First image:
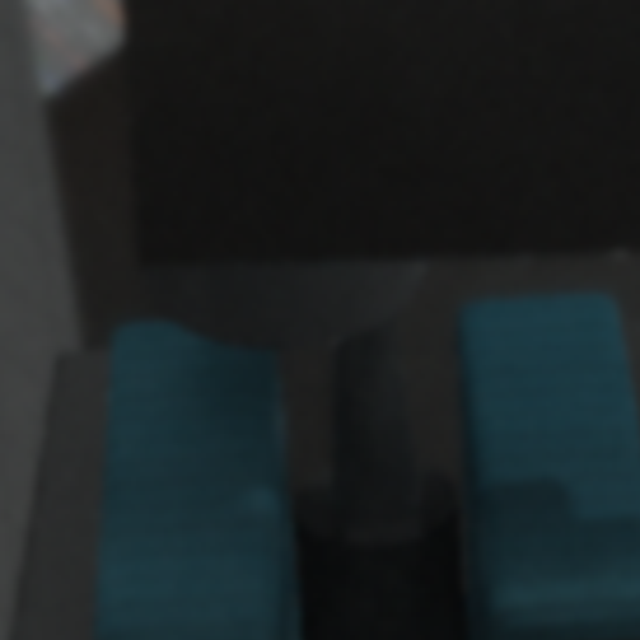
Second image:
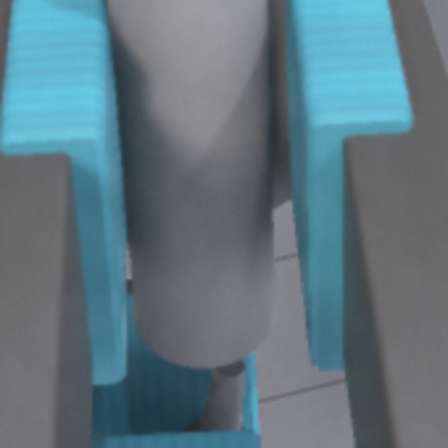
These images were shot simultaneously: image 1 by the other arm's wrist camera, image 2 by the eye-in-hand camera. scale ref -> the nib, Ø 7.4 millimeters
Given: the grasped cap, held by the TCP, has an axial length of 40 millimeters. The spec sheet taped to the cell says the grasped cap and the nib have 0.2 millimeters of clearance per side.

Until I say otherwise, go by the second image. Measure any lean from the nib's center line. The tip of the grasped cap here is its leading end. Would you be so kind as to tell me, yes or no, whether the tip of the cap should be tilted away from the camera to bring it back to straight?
No
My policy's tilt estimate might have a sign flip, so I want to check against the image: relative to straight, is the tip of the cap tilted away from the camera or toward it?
The tip is tilted away from the camera.
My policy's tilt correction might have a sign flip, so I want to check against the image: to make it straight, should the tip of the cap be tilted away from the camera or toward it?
The tip should be tilted toward the camera.
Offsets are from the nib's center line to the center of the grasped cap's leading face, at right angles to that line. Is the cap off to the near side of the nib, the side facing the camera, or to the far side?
far
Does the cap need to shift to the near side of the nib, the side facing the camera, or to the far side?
near
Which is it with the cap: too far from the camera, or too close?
Too far from the camera, 2.7 mm.
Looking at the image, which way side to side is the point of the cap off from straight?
Right
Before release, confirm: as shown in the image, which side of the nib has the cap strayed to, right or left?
Left
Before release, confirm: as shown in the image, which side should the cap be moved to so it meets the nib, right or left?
Right
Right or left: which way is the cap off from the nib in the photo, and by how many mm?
Left, 2.5 mm
